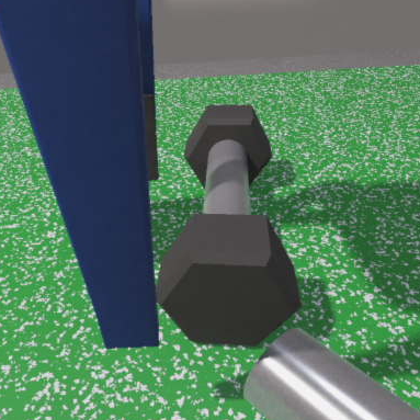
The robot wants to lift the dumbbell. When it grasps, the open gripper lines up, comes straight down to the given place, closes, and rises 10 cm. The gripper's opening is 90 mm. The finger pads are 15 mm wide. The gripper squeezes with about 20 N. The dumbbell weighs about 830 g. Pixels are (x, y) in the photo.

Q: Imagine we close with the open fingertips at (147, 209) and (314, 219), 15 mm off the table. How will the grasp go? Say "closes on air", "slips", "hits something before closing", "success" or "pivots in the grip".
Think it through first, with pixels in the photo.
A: Way in: clear.
The fingers overlap it by 22 mm from their tips.
Width at the pads: 24 mm
Once gripped, the pads press on it head-on.
Weight: about 830 g
Center of mass: (226, 198), 1 mm horizontally from the middle of where it's gripped
The pads can hold that.
Answer: success
